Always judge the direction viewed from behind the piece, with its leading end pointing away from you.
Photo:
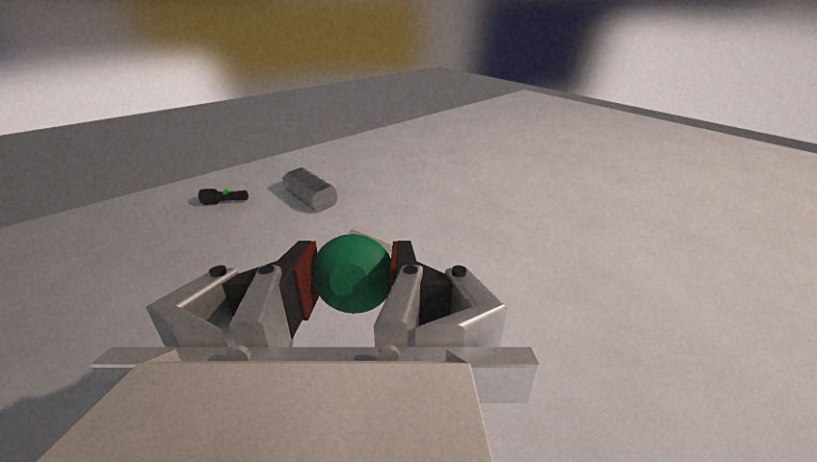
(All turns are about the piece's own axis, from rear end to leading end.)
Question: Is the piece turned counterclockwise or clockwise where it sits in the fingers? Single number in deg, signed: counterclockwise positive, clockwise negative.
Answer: -22.1
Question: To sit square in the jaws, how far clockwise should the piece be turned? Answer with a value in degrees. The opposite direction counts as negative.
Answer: -22.1
